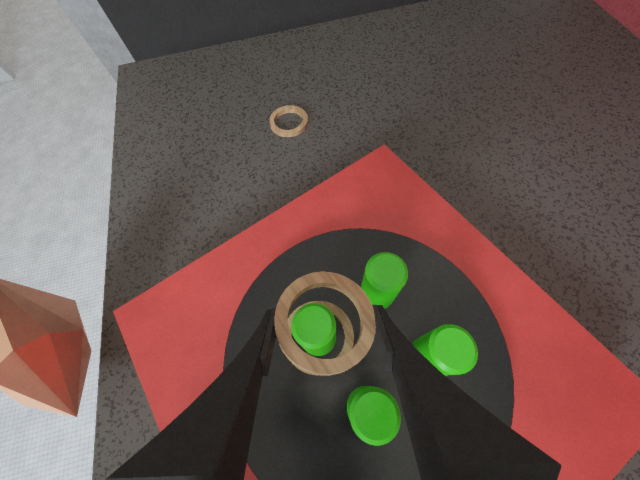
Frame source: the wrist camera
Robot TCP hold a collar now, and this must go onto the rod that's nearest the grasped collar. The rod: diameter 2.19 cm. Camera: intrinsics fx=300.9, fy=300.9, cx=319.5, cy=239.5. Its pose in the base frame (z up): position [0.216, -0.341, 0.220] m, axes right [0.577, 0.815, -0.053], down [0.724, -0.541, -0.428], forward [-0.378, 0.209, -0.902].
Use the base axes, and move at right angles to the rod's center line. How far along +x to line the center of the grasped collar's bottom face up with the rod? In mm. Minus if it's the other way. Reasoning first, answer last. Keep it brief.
Move right ≈ -5.9 mm, along [0.58, 0.82, 0.00]
Move toward the bottom of the picture ≈ -1.3 mm, along [0.82, -0.58, 0.00]
x: -5.9 × 0.58 + -1.3 × 0.82 = -4.5 mm
Answer: -4.5
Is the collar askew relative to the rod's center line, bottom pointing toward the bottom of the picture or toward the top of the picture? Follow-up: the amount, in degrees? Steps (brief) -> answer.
Bottom at (324, 321)
10 mm back along its center line: (327, 315)
If it were straight, that would be at (323, 317)
The difference has a component of 1.9 px toward the top of the picture
At about 2.49 px/mm, that's 1.9 / 2.49 = 0.8 mm
Its top leans asin(0.8 / 10) = 5° that way, so its bottom points toward the bottom of the picture
Answer: 5° down
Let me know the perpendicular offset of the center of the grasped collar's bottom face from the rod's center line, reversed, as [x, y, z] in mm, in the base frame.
[-4.5, -4.1, 0.0]
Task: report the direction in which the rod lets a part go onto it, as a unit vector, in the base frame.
[0.00, 0.00, -1.00]
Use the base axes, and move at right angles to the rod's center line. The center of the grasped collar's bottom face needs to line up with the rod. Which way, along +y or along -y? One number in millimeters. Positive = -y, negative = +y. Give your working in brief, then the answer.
Move right ≈ -5.9 mm, along [0.58, 0.82, 0.00]
Move toward the bottom of the picture ≈ -1.3 mm, along [0.82, -0.58, 0.00]
y: -5.9 × 0.82 + -1.3 × -0.58 = -4.1 mm
Answer: 4.1
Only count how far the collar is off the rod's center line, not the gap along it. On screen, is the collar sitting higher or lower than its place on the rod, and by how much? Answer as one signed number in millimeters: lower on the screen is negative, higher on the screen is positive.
-1.3 mm
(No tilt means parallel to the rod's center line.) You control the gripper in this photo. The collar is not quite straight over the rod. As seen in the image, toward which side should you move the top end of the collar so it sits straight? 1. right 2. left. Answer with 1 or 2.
2
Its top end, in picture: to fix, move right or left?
left
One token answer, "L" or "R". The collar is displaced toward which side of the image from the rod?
R
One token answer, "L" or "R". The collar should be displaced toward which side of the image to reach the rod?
L
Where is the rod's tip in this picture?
(313, 324)
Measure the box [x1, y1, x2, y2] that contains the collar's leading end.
[275, 276, 372, 375]
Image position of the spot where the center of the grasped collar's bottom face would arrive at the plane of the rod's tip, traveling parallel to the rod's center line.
(325, 327)
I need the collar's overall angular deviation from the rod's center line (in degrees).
10
